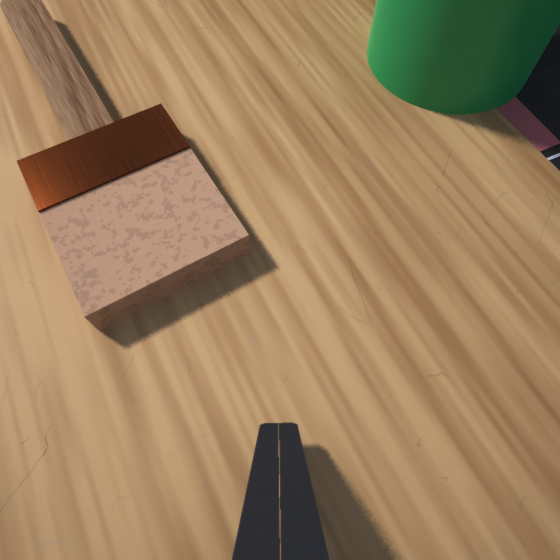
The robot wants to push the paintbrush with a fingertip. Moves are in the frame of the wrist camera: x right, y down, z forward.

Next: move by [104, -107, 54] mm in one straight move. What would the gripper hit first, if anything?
Nothing
